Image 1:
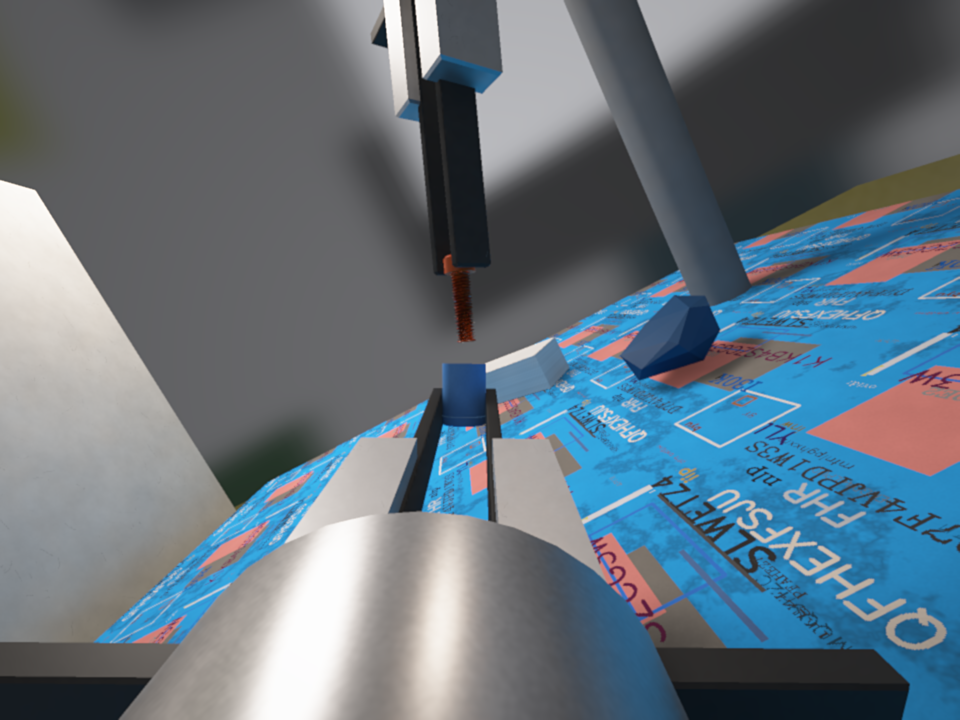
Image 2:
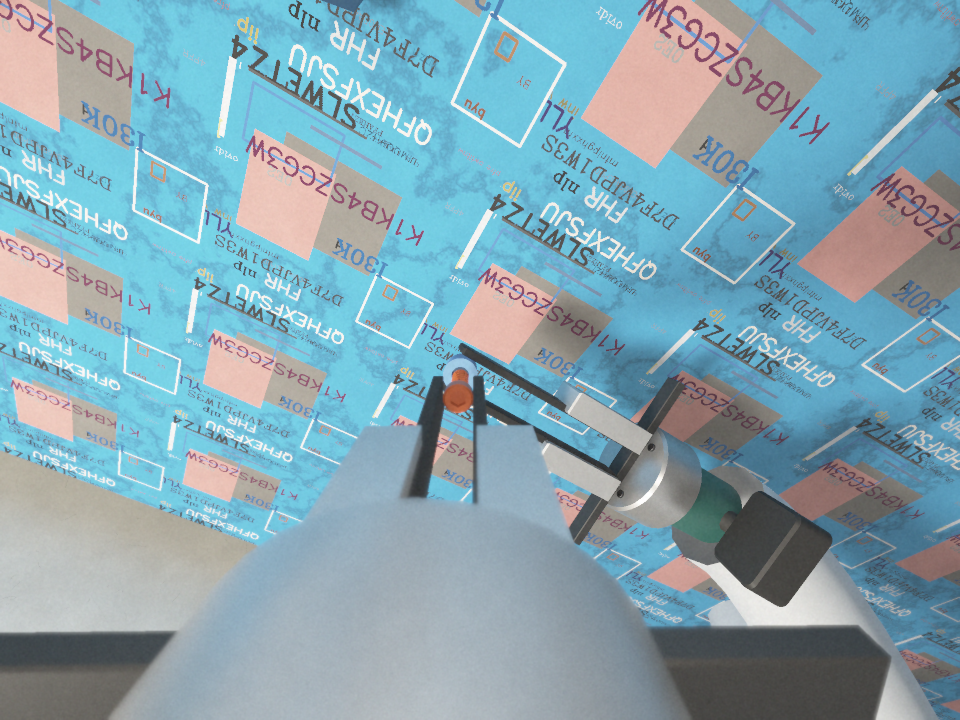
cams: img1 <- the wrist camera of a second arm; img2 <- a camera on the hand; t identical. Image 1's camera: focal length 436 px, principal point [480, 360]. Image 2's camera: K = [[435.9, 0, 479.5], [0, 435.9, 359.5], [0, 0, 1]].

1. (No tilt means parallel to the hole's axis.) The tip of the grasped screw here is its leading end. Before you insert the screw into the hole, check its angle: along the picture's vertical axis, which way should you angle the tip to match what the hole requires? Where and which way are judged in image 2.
Down
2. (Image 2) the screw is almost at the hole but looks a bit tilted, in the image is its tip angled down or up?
its tip is angled up.
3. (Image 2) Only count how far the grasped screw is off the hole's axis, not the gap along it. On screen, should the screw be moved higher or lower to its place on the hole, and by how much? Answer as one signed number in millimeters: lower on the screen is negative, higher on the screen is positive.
-0.7 mm
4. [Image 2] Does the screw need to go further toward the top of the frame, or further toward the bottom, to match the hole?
Further toward the bottom
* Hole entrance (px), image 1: [464, 363]
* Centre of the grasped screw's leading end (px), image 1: [466, 341]
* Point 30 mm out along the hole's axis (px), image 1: [465, 290]
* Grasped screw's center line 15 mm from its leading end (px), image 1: [463, 304]
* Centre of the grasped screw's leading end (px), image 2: [460, 376]
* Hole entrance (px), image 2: [460, 375]
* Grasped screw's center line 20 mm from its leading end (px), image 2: [459, 388]
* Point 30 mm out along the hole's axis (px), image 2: [458, 385]
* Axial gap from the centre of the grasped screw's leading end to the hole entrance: 0.0089 m
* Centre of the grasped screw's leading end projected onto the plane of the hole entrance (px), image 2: [461, 374]
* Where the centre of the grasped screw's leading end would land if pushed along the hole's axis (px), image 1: [466, 363]
